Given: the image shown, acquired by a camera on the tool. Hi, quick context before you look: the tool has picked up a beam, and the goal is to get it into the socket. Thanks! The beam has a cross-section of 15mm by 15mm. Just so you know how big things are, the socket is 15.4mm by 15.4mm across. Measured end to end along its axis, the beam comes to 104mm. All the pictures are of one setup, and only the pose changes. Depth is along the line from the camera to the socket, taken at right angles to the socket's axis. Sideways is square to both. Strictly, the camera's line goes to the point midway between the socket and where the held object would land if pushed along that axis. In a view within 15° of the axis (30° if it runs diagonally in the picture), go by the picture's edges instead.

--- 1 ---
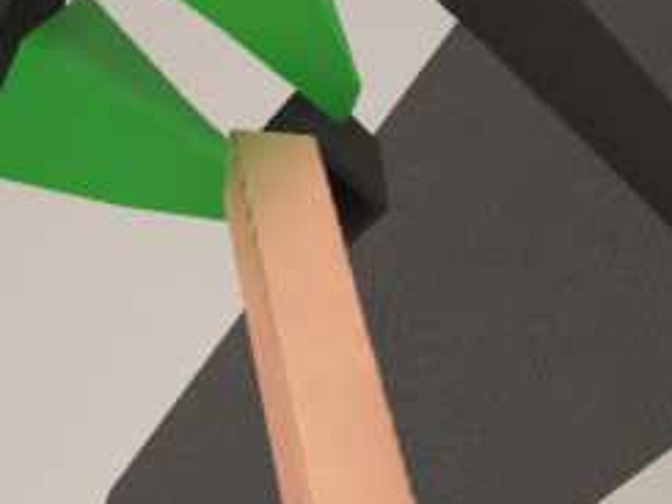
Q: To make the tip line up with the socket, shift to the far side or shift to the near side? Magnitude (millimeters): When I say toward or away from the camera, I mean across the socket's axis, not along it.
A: far side, 9 mm
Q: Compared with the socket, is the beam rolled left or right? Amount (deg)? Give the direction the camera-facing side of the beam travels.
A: left, 34 deg
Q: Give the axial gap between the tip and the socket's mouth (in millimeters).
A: 2 mm

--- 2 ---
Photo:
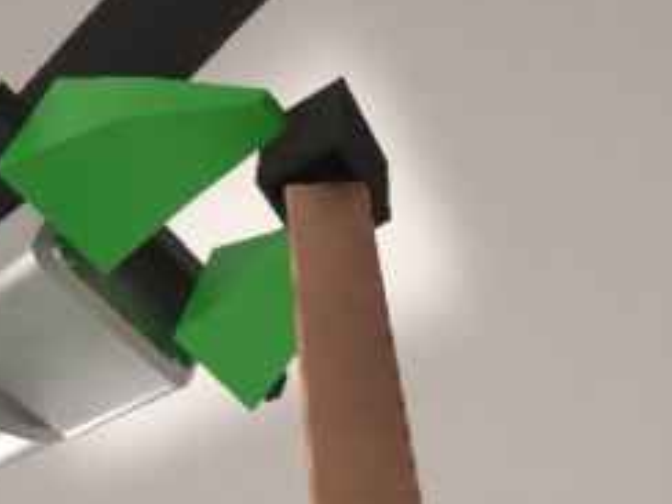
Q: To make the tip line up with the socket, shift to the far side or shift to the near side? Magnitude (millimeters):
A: near side, 1 mm
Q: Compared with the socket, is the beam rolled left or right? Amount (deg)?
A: right, 28 deg
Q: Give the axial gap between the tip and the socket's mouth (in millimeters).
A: 4 mm

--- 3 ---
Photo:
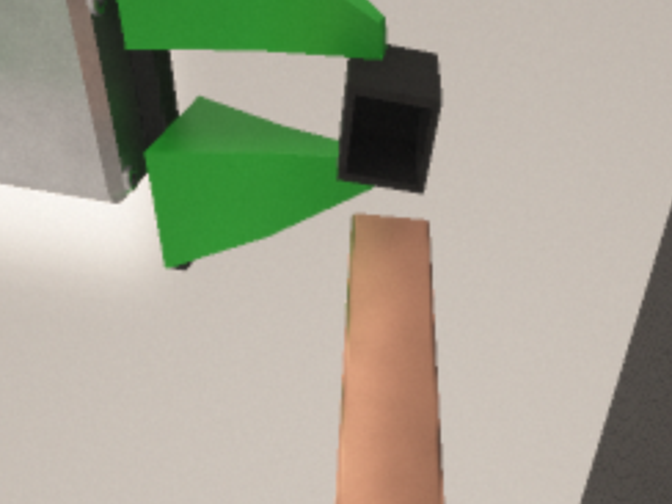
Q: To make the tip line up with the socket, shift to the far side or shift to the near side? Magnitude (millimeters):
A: near side, 10 mm
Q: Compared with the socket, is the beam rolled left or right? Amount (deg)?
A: left, 4 deg
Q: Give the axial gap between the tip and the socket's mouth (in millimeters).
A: 24 mm

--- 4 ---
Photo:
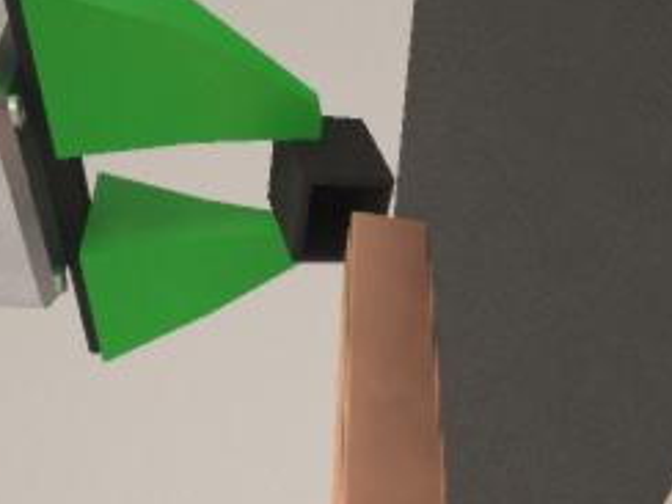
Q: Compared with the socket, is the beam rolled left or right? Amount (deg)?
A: left, 3 deg
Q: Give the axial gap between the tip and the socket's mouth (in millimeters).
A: 13 mm

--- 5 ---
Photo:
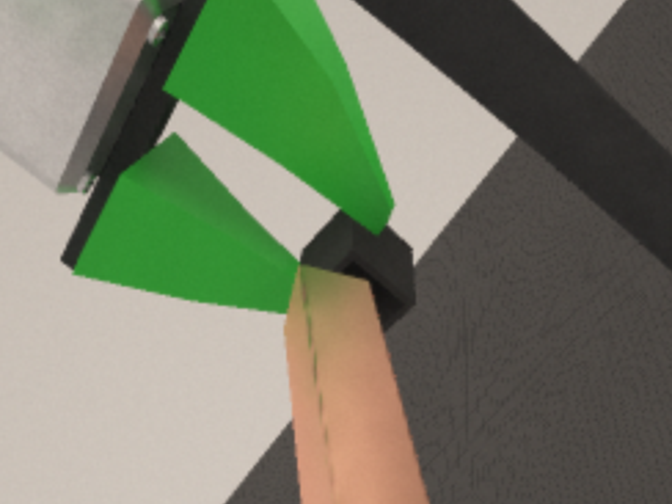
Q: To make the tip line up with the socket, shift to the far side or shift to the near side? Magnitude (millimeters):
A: far side, 6 mm
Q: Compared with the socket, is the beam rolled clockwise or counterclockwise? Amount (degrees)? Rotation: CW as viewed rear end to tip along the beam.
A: counterclockwise, 26 deg
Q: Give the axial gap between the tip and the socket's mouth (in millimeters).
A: 11 mm
